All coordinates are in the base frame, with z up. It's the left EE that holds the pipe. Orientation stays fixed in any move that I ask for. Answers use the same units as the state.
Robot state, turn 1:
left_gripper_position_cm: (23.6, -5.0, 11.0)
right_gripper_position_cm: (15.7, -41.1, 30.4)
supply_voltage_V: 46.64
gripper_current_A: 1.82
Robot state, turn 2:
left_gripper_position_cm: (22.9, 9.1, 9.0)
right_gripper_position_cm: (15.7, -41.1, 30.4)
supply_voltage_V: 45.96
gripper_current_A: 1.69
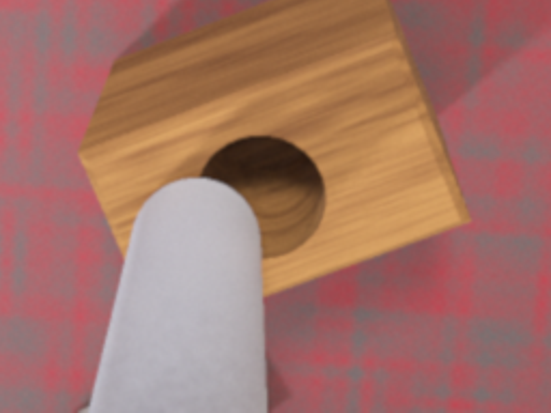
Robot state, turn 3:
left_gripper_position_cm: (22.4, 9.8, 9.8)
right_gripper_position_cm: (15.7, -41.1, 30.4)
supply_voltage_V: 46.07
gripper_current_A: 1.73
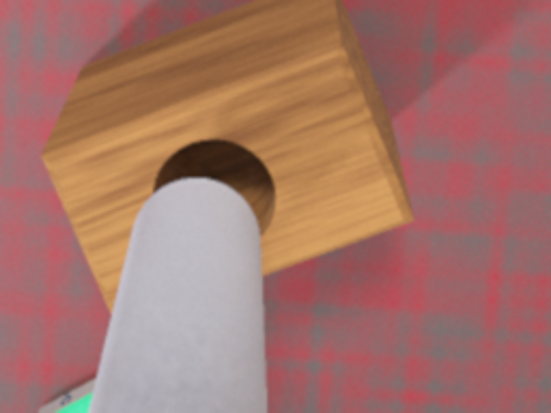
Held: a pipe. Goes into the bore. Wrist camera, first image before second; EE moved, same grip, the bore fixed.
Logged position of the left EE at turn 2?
(22.9, 9.1, 9.0)
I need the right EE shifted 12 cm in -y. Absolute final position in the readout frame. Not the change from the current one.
(15.7, -53.1, 30.4)
